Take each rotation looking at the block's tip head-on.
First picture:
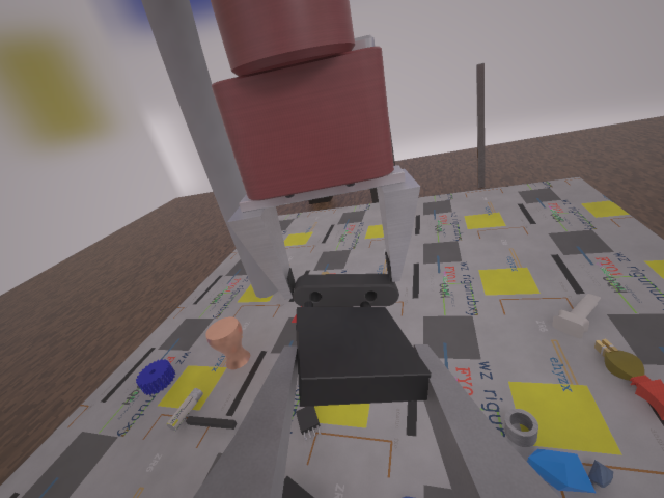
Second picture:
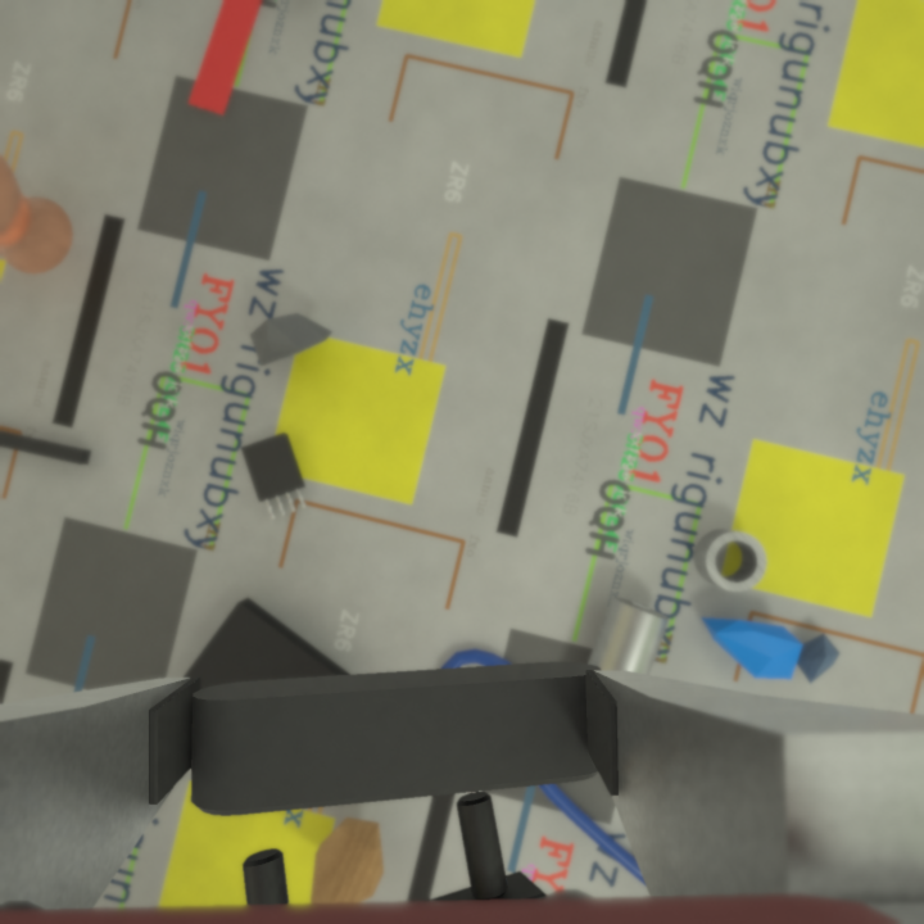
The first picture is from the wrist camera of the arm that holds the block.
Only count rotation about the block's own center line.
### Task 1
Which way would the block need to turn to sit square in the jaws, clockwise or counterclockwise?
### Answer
clockwise

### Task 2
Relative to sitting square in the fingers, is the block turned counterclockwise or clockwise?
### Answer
counterclockwise
